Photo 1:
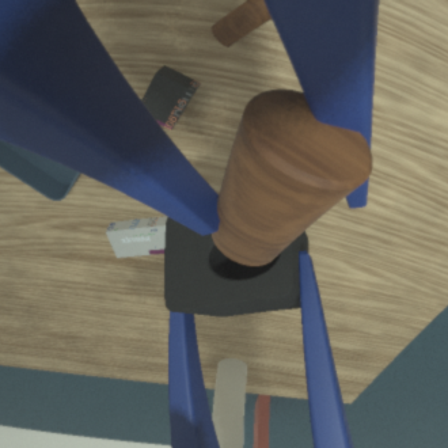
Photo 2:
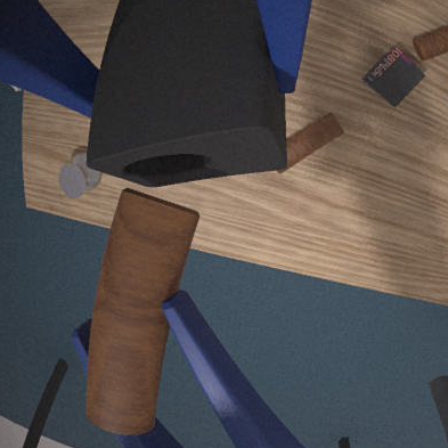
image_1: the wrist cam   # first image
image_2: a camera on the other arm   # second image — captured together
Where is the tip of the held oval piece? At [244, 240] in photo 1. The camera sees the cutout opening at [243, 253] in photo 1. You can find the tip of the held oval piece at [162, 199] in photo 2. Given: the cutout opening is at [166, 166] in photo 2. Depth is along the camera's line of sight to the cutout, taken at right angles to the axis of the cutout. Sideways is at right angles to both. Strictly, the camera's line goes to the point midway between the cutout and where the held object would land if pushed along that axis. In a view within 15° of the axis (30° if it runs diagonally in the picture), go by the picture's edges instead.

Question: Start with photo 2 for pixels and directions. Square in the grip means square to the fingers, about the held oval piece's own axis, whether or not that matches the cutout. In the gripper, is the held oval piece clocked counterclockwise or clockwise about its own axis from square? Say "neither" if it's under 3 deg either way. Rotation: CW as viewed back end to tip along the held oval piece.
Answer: clockwise
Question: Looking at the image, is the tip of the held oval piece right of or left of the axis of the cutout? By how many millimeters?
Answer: left, 1 mm
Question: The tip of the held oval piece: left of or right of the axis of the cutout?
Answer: left
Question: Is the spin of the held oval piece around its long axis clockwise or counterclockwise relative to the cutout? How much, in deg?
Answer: clockwise, 30.5 deg
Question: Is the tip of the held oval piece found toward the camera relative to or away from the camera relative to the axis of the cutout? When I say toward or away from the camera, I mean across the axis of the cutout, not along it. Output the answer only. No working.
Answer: away
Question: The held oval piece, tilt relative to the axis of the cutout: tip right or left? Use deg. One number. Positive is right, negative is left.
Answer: 21.0
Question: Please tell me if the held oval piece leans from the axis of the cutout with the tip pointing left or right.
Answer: right
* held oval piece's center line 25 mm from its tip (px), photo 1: [256, 219]
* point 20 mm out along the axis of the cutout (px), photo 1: [226, 240]
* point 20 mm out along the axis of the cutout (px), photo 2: [168, 237]
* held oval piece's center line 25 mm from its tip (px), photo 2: [139, 281]
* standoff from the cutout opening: 9 mm
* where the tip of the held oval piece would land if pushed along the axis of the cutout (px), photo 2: [162, 170]
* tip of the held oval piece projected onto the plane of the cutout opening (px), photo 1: [250, 245]
